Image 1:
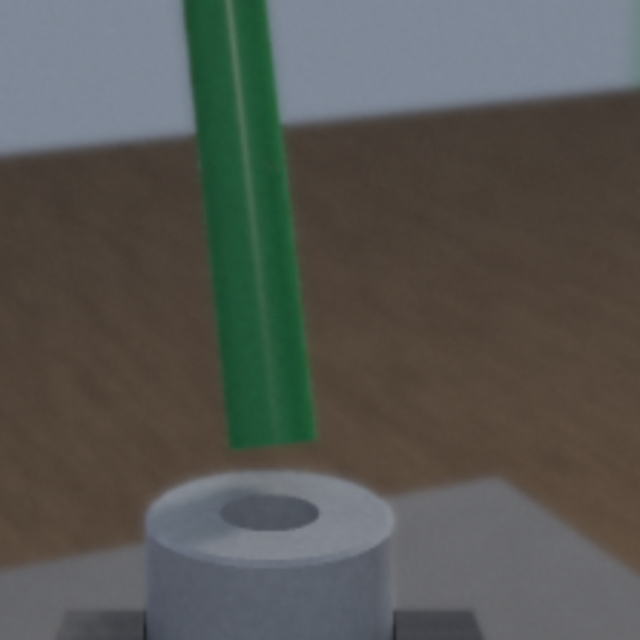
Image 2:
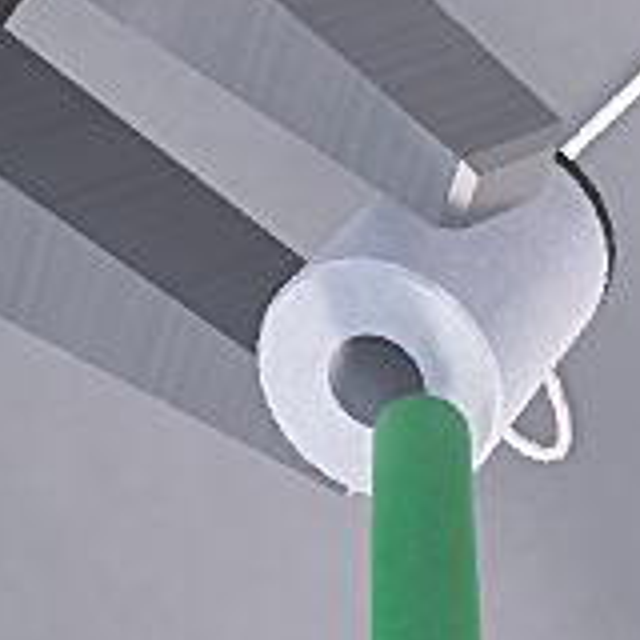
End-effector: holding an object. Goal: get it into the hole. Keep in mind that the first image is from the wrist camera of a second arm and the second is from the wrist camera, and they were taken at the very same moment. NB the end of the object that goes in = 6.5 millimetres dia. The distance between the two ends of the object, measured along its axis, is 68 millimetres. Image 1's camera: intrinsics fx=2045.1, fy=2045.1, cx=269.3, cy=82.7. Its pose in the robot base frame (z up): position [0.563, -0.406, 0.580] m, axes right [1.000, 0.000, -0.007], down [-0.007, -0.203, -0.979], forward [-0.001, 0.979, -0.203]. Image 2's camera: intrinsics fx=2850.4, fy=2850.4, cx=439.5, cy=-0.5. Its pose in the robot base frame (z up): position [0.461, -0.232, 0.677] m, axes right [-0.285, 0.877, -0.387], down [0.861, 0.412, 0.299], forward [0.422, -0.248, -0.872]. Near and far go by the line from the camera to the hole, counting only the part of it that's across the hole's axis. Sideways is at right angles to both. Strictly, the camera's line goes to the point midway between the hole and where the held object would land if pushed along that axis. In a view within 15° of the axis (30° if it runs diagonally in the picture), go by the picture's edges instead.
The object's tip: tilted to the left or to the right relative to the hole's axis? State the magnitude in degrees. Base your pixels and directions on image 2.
Left, 18°
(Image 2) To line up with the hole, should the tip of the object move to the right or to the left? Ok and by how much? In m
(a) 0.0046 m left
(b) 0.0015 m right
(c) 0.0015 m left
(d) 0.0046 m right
a
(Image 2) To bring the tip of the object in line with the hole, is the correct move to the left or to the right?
Left
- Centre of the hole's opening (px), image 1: (269,512)
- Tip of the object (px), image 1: (273,445)
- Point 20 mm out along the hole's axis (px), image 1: (269,234)
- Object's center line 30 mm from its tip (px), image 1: (228,41)
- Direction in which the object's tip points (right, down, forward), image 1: [0.11, 0.97, -0.20]
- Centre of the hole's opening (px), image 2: (376,382)
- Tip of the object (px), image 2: (421,438)
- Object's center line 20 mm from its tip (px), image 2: (425,606)
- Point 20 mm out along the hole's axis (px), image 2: (250,528)
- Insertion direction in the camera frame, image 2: [0.36, -0.32, 0.88]
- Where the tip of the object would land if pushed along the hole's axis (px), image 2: (439,416)
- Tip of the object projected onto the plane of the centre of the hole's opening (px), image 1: (273,487)
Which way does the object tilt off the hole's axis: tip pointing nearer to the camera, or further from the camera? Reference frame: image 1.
Nearer
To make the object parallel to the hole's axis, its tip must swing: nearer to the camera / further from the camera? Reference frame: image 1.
Further
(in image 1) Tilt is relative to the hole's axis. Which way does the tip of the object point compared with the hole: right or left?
Right
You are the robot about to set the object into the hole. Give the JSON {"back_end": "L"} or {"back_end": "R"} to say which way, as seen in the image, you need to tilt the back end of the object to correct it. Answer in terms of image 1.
{"back_end": "R"}
